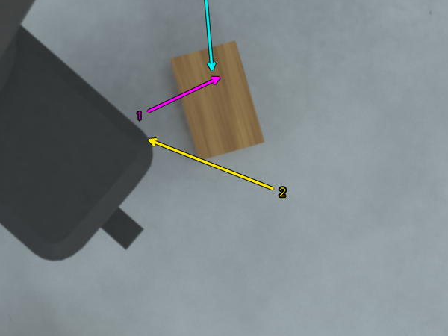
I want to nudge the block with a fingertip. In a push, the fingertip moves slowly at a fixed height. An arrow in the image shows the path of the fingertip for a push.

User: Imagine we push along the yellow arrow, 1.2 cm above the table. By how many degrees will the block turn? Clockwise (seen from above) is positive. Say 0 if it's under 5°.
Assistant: 35
